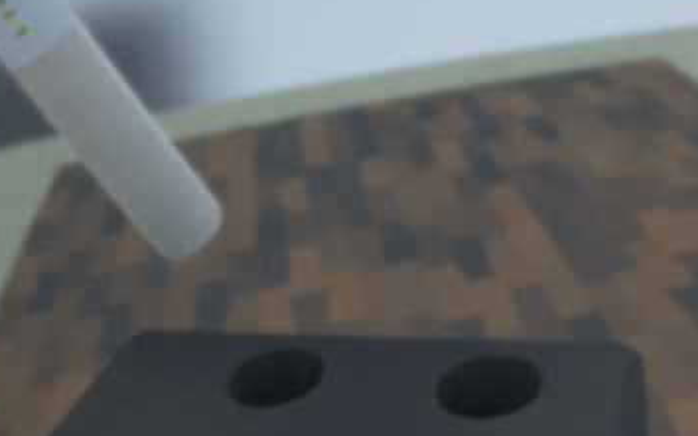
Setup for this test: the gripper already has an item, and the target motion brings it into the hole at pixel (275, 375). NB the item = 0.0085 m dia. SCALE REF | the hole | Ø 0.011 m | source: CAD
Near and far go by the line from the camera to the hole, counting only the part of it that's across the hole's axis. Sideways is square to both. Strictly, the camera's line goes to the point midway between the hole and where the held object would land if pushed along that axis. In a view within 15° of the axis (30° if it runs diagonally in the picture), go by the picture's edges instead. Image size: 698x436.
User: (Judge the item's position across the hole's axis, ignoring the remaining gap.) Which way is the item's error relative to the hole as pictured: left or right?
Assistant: Left

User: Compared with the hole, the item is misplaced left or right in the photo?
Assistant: Left

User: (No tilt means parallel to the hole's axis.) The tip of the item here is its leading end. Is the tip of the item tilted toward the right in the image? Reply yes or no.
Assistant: yes

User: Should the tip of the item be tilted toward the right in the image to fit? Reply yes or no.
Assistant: no

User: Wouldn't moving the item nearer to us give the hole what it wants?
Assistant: Yes

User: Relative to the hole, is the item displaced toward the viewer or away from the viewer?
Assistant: Away from the viewer

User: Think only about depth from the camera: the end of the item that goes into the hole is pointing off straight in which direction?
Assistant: Away from the camera
